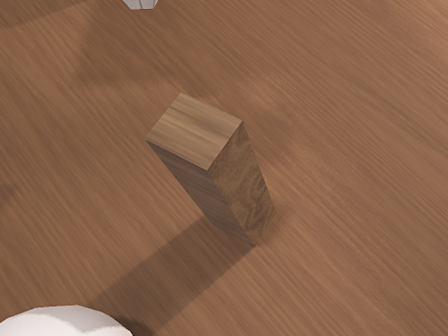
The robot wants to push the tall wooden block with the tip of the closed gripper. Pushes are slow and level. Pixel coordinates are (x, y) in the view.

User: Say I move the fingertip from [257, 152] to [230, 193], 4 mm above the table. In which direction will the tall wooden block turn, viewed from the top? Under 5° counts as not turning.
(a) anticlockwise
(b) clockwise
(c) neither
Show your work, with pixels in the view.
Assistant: In the view, it goes mostly down.
The center of mass is at [224, 183]. Projected to the push's height, it's at [243, 215].
The push's line passes left of the center of mass.
Pushing down, left of the center of mass, turns it counterclockwise.
Answer: a
